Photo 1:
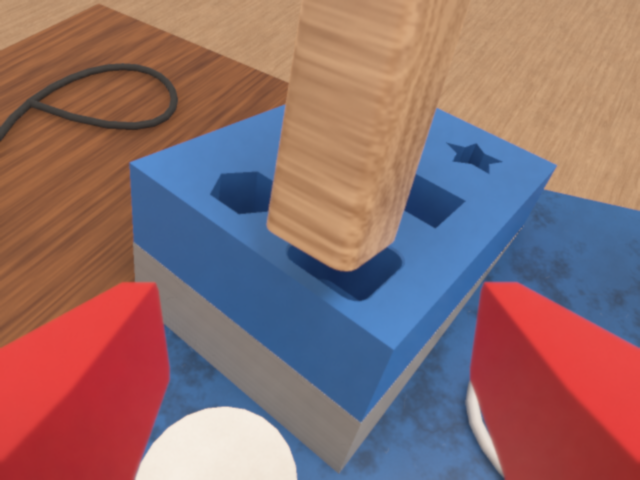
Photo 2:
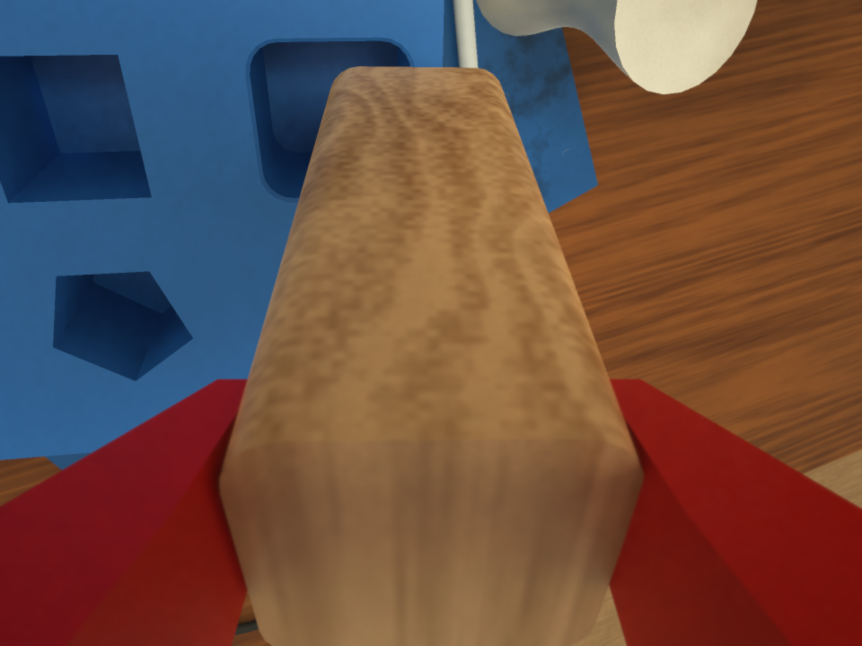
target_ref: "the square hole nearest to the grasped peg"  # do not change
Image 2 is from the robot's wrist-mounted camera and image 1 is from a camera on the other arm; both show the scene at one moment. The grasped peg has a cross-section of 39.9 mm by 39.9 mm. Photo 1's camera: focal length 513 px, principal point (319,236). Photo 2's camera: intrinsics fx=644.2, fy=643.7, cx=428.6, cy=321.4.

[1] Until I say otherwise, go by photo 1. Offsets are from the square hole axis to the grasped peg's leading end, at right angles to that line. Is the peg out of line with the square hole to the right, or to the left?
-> left
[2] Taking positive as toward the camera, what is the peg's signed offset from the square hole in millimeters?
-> +17.4 mm
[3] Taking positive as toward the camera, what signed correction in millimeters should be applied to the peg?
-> -17.4 mm
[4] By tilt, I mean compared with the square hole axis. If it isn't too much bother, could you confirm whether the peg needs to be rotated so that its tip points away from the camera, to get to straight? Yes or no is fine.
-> Yes
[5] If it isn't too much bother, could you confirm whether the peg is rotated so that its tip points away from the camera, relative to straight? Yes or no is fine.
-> No
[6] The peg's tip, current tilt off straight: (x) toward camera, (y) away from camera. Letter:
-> x
